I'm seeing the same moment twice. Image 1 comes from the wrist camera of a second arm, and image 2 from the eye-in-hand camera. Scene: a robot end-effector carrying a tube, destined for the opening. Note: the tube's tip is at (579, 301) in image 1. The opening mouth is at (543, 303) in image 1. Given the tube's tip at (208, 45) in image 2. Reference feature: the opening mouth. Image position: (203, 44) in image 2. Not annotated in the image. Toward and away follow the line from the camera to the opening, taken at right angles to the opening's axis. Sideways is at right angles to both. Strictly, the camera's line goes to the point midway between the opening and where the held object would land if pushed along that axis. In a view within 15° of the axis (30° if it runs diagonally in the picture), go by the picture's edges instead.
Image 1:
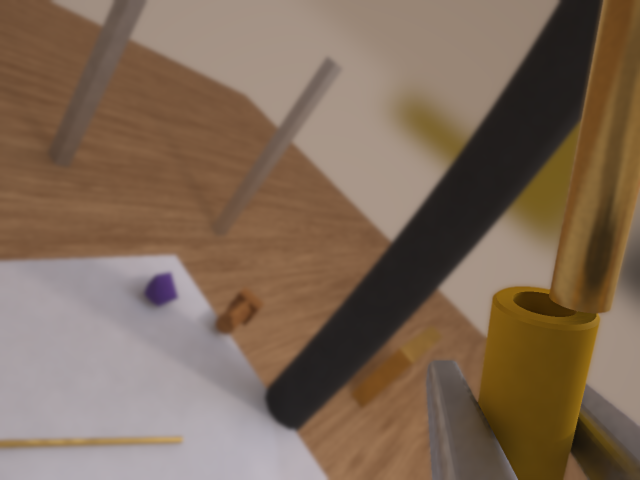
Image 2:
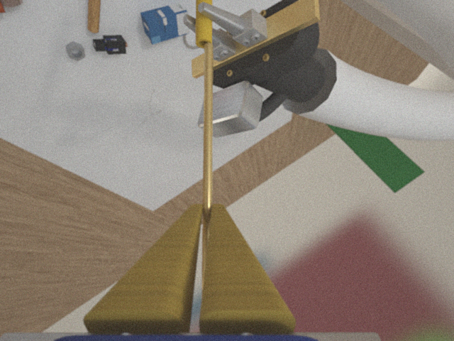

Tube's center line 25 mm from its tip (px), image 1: (634, 37)
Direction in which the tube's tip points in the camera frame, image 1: [0.00, 0.96, 0.29]
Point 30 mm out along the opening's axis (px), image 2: (203, 90)
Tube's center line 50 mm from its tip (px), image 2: (208, 124)
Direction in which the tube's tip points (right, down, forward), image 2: [0.00, -0.99, 0.11]
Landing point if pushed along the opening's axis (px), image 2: (208, 43)
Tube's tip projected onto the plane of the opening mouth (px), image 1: (576, 311)

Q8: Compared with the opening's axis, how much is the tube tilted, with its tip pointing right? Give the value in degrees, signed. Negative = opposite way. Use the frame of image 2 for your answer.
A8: 0

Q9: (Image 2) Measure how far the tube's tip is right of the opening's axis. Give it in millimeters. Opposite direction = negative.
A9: 3

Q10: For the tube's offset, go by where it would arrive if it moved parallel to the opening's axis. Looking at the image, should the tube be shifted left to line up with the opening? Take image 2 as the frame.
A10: Yes

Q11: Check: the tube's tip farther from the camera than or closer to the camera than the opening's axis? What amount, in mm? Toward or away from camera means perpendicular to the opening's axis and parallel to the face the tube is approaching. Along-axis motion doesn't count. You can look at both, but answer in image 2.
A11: 0 mm

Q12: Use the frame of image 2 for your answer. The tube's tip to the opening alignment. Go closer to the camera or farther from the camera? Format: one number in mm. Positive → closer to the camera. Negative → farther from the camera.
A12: 0

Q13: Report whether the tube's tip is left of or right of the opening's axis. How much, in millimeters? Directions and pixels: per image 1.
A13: Right, 3 mm
